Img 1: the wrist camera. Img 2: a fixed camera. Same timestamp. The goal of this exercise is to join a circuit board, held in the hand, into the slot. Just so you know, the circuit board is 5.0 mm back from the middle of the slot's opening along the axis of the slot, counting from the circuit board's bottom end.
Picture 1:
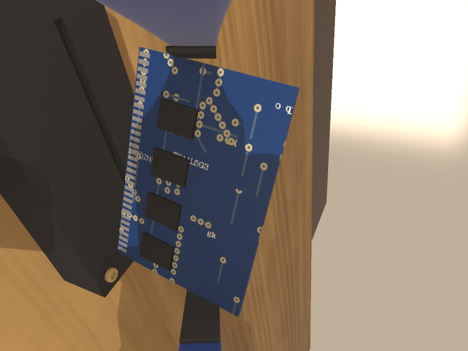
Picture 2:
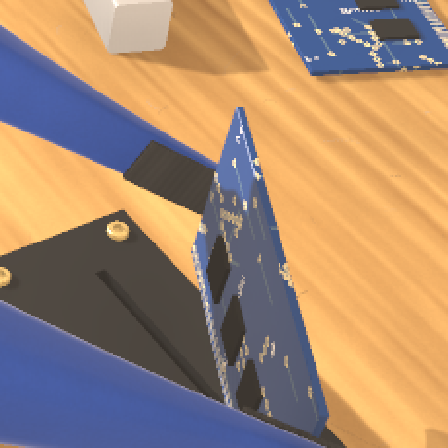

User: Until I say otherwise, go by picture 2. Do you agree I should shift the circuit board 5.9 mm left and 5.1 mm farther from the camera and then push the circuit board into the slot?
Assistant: No. Swing the circuit board's rear end 3° left and 8° farther from the camera, pivoting on its leading end. Twist it 26° counterclockwise, as seen from its rear end. Then make that move, and push it straight in.
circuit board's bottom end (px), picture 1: (128, 159)
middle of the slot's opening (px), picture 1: (107, 135)
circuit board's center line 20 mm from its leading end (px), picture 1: (182, 181)
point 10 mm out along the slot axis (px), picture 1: (133, 140)
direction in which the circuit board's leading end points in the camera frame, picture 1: [-0.87, -0.33, 0.36]
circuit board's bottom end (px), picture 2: (226, 390)
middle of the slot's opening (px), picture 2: (197, 380)
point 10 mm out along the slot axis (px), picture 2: (206, 345)
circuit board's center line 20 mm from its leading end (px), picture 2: (247, 332)
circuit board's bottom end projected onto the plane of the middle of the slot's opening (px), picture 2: (221, 407)
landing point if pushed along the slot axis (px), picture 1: (115, 156)
